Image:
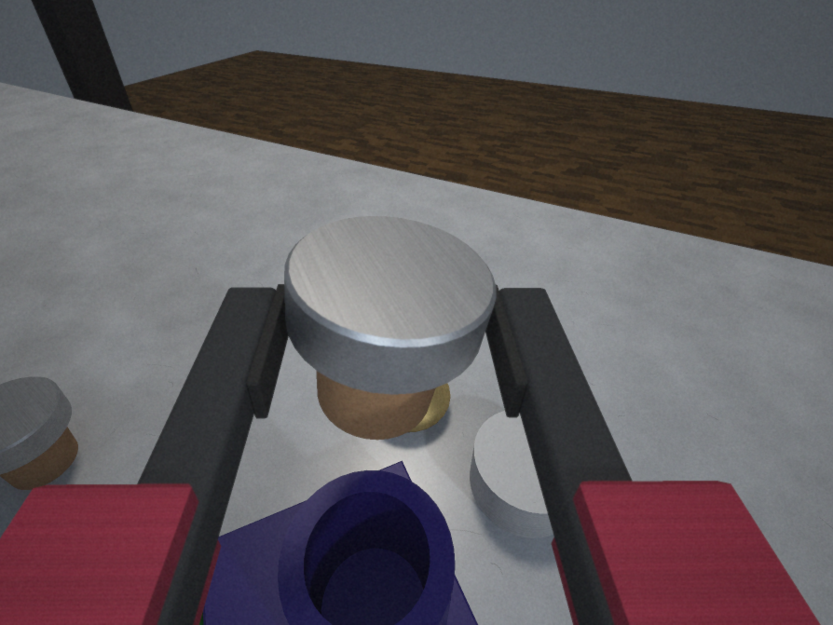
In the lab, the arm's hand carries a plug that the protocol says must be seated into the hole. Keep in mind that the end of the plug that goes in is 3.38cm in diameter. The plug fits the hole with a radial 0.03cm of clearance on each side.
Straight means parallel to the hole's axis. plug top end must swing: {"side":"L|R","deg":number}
{"side":"L","deg":8}

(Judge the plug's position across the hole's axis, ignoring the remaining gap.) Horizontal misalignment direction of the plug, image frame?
right

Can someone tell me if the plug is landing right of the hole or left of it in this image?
It's landing right of it.

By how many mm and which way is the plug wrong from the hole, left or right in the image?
6.2 mm right

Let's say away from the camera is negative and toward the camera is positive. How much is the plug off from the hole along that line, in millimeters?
-28.2 mm
